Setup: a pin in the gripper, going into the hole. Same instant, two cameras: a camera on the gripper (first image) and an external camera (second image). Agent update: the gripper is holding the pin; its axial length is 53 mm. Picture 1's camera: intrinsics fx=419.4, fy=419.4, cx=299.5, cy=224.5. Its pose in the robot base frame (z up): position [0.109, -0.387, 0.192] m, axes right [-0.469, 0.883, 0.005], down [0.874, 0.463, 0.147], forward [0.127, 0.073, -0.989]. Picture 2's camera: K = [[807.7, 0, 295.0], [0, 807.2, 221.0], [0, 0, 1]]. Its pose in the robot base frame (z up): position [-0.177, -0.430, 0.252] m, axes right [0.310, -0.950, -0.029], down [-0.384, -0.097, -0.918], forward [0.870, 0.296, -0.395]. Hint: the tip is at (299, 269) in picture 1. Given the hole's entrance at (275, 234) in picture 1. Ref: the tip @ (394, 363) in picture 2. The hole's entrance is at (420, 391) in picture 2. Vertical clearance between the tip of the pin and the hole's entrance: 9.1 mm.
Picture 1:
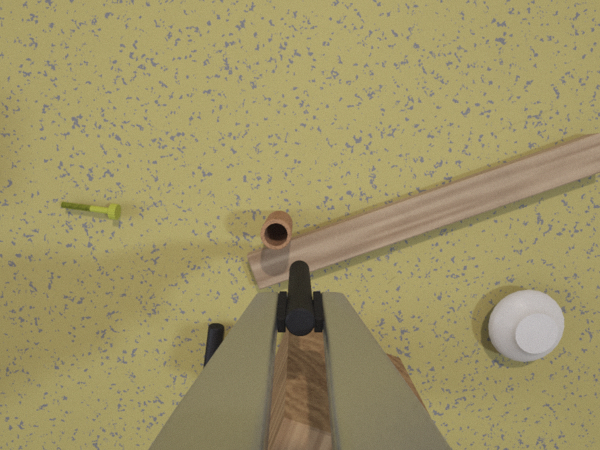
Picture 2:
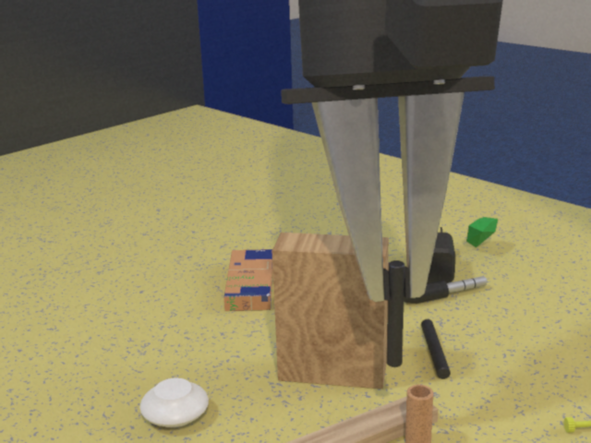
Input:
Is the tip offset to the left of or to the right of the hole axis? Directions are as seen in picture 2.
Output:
Left
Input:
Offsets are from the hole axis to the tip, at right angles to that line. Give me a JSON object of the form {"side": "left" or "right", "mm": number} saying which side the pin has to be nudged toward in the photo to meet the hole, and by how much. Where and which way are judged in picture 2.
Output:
{"side": "right", "mm": 12.3}
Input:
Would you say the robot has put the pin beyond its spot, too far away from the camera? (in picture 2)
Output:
Yes
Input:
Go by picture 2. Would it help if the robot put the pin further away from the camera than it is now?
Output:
No
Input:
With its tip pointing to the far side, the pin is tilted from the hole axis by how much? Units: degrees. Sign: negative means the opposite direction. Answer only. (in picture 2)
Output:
0.0
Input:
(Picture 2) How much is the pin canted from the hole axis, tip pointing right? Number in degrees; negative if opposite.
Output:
0.0
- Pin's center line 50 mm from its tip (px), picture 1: (300, 318)
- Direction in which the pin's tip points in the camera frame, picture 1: [-0.01, -0.15, 0.99]
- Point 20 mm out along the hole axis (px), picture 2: (421, 354)
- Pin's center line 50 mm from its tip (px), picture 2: (396, 268)
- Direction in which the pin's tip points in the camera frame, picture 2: [0.03, 0.92, 0.39]
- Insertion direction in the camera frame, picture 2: [0.03, 0.92, 0.39]
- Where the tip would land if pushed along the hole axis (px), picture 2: (394, 379)
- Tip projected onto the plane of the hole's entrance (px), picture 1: (299, 263)
